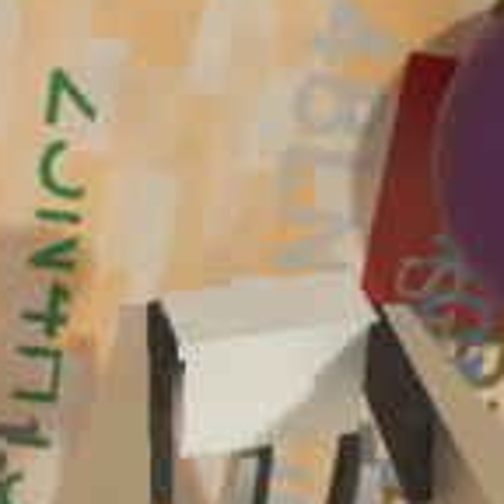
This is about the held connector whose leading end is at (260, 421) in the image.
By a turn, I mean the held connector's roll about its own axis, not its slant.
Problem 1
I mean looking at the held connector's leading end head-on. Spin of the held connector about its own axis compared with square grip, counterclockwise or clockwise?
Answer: clockwise
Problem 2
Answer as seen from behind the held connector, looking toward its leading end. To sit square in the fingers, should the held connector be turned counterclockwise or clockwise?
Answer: clockwise
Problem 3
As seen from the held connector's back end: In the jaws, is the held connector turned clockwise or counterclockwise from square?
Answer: counterclockwise
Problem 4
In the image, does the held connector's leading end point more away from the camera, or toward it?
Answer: away
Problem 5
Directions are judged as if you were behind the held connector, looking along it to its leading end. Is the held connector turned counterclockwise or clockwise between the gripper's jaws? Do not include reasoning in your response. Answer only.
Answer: counterclockwise
